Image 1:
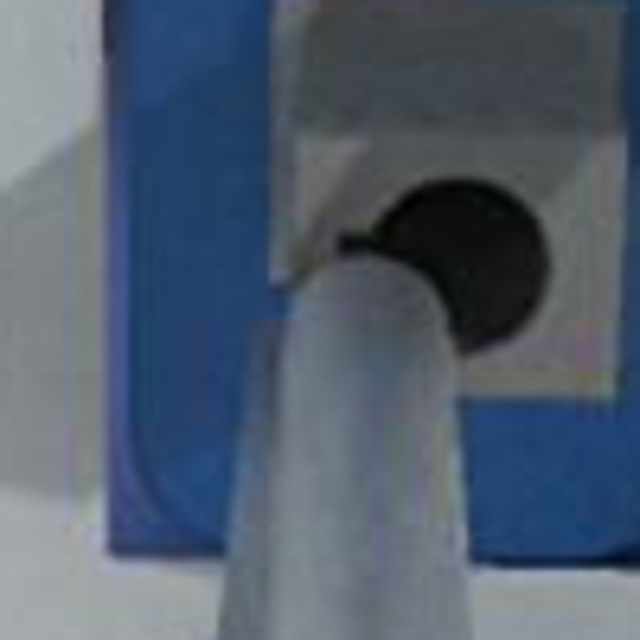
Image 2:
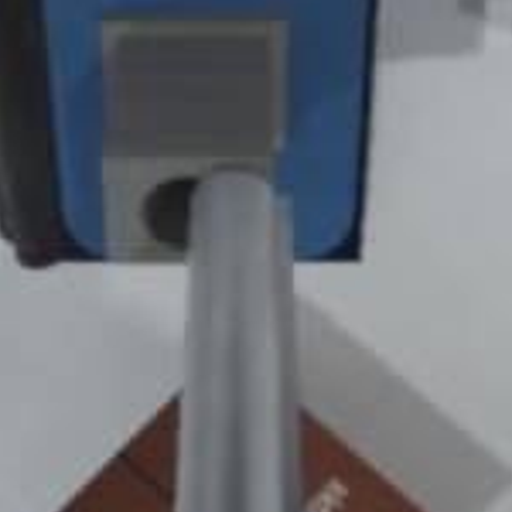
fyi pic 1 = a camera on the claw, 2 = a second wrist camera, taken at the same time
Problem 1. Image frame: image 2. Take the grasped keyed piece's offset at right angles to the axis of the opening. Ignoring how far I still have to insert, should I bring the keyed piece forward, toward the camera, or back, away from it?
I should bring it back.

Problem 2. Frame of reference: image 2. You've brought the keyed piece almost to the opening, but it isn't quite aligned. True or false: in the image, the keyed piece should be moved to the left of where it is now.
True
